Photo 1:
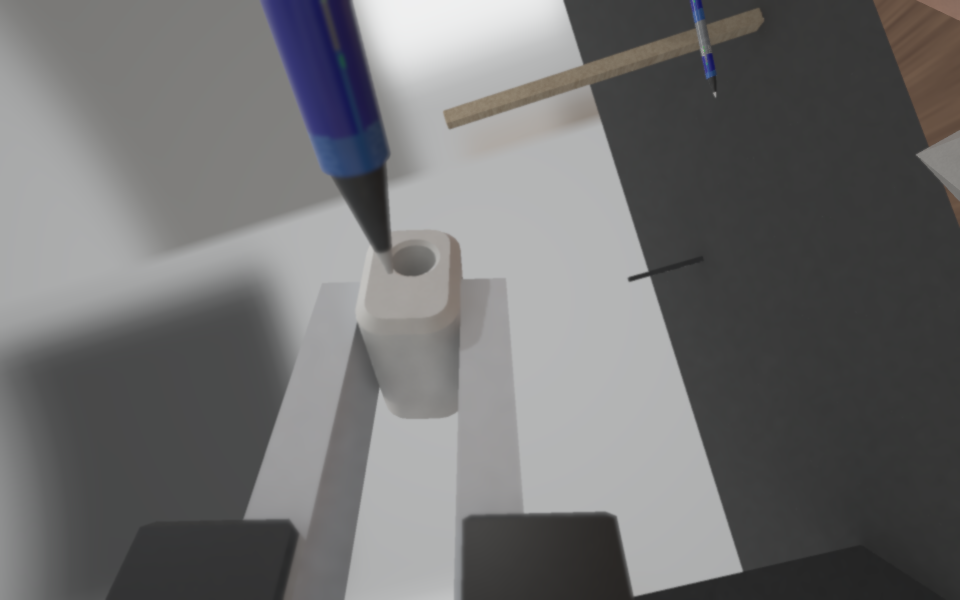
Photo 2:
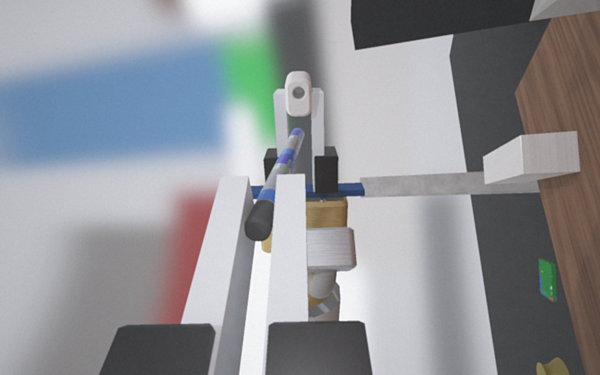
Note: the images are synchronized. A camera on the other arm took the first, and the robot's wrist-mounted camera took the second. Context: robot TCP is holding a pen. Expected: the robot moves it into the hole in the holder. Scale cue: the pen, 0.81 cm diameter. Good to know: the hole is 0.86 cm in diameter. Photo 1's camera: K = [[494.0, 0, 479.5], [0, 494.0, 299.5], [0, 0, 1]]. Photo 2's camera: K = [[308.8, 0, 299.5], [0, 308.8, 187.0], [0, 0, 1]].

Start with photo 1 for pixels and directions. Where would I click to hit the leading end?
(390,272)
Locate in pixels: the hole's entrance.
(413,257)
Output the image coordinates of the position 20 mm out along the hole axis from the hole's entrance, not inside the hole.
(397,167)
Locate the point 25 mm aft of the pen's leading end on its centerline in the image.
(334,88)
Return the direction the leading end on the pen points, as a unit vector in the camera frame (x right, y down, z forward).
[0.11, 0.73, 0.68]
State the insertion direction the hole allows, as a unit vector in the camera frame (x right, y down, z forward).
[0.02, 0.66, 0.75]
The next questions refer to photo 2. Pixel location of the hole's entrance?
(298,93)
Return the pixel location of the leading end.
(300,128)
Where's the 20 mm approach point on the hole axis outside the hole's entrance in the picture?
(298,100)
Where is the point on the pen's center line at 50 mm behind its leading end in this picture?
(291,148)
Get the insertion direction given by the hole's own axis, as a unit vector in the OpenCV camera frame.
[0.01, -0.49, 0.87]
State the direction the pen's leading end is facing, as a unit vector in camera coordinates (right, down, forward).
[0.09, -0.39, 0.92]
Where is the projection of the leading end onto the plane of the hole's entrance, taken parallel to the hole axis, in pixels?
(300,121)
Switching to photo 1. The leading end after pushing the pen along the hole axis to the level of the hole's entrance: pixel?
(406,342)
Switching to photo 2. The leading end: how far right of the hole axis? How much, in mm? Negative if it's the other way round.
1.1
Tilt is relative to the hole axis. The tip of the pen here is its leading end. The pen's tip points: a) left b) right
b
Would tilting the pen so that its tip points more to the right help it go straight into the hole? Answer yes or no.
no
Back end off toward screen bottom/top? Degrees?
Toward screen top, 6°
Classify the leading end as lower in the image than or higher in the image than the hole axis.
Lower
